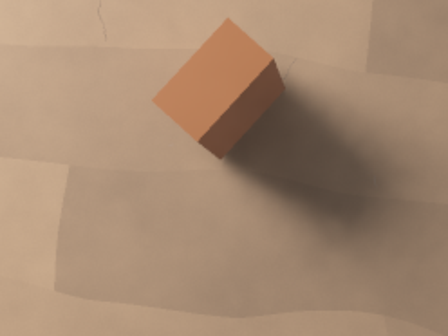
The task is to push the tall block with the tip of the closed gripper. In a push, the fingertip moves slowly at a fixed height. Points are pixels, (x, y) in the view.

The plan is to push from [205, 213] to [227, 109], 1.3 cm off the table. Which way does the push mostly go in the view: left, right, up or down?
up

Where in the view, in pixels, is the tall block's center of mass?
[223, 94]

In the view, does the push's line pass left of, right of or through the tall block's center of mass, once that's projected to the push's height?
Through it

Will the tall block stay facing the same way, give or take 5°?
Yes.
